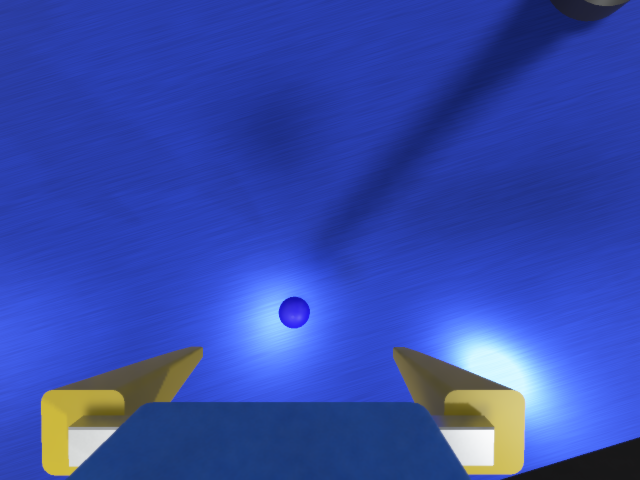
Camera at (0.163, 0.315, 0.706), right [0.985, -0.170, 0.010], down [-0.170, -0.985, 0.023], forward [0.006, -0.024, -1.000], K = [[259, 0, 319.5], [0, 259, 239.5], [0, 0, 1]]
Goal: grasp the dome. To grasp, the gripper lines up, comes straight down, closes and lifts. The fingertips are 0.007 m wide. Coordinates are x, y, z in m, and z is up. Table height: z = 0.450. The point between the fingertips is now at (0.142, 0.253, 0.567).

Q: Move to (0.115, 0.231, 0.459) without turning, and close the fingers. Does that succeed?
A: No.

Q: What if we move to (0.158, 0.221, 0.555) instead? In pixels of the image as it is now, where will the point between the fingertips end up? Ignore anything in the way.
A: (335, 392)

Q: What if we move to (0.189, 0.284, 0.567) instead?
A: (373, 282)
